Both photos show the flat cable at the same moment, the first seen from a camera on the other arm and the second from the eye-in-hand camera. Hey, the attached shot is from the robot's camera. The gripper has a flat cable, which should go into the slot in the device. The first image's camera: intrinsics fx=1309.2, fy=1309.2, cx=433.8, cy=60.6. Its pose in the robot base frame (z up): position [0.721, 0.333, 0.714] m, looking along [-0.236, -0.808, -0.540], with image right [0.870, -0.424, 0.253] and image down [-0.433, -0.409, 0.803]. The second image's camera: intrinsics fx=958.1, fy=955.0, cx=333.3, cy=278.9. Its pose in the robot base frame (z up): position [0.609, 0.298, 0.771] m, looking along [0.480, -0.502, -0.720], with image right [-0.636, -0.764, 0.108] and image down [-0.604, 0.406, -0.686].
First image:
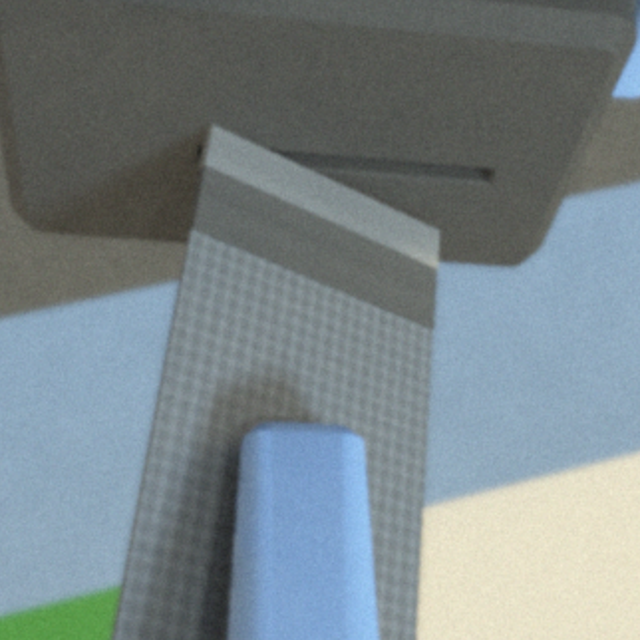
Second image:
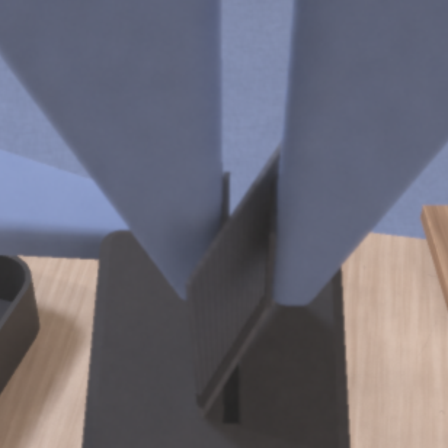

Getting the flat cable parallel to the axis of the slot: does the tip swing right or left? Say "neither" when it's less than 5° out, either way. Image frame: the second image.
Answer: neither
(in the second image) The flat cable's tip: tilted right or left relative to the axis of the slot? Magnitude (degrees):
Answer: 0°
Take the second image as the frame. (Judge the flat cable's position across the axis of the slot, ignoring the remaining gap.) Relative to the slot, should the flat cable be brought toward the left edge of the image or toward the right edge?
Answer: It should be brought toward the left edge.
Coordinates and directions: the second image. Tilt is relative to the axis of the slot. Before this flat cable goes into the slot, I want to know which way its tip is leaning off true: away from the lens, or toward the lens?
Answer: Away from the lens
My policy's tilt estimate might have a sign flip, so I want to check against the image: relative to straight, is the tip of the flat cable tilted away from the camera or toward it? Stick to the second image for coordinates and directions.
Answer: The tip is tilted away from the camera.
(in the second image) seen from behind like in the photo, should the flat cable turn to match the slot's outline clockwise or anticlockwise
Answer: anticlockwise
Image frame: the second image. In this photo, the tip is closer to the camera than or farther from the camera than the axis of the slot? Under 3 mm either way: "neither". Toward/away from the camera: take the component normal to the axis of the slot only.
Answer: neither
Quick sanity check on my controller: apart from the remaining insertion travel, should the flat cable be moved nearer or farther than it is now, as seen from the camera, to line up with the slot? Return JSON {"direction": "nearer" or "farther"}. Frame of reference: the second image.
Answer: {"direction": "farther"}
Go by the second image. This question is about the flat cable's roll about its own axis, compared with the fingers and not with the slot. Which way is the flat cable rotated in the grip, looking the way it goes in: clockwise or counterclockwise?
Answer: clockwise
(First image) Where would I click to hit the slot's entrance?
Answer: (346, 165)
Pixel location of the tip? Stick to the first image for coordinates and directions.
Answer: (328, 182)
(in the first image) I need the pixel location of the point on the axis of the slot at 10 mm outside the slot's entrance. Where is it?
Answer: (342, 267)
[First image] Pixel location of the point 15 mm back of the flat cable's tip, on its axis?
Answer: (310, 338)
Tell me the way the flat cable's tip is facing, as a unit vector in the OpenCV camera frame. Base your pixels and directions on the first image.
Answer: [0.05, -0.78, 0.62]
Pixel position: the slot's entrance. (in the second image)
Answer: (231, 342)
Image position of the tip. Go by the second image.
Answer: (242, 348)
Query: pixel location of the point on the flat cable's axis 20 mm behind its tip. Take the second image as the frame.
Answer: (244, 293)
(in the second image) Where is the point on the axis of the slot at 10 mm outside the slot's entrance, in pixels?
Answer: (231, 313)
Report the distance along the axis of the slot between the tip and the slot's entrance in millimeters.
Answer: 0.8 mm
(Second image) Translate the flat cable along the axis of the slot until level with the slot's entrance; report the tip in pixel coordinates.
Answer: (242, 350)
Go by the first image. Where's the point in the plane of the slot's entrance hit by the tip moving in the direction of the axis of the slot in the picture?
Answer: (329, 174)
